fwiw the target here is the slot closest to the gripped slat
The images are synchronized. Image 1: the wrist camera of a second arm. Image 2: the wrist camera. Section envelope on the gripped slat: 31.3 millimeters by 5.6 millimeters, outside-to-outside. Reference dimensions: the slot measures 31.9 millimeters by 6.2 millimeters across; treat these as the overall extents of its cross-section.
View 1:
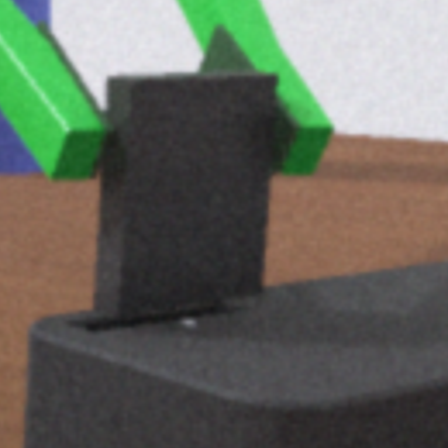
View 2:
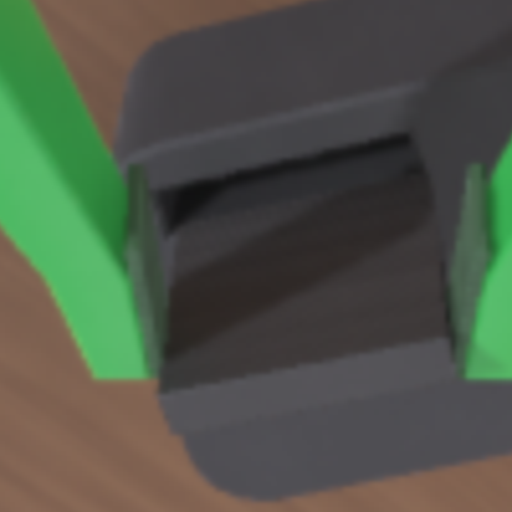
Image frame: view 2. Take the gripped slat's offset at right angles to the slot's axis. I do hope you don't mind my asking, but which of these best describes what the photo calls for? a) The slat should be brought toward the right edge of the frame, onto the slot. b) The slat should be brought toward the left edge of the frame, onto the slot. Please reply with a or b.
b
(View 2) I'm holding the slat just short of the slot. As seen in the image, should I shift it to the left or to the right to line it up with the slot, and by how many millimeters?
To the left, 2.5 mm
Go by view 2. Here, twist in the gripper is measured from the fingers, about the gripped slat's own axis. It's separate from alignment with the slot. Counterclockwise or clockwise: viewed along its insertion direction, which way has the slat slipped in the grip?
It has slipped counterclockwise in the grip.
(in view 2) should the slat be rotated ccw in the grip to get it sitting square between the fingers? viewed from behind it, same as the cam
no
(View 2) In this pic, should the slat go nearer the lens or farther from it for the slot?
Nearer
